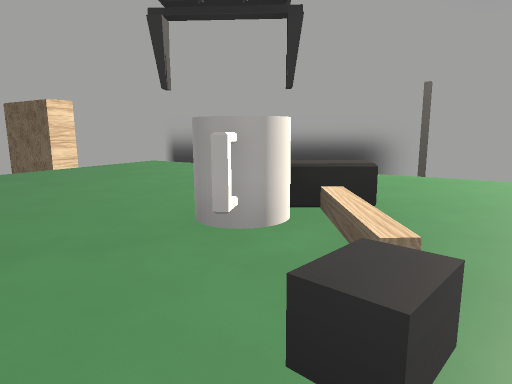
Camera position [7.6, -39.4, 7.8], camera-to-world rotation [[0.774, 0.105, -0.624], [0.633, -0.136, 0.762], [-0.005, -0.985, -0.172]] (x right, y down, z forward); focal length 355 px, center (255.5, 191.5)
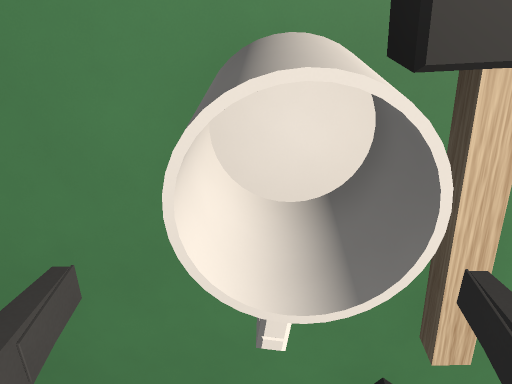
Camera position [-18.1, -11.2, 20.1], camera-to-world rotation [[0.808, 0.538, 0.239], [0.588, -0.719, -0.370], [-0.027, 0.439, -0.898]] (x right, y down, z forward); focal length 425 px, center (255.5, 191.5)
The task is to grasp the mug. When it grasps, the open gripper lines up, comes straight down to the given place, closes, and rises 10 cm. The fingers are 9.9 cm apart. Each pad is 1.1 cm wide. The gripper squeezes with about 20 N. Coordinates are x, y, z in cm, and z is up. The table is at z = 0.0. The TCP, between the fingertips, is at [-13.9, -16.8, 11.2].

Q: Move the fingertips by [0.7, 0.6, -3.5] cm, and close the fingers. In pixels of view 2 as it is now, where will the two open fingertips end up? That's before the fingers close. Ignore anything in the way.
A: [147, 214] and [445, 216]

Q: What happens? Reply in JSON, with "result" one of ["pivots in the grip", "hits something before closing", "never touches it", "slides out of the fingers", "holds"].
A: {"result": "holds"}

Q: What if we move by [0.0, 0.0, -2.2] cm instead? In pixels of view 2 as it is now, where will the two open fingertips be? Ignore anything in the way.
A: [106, 237] and [431, 240]
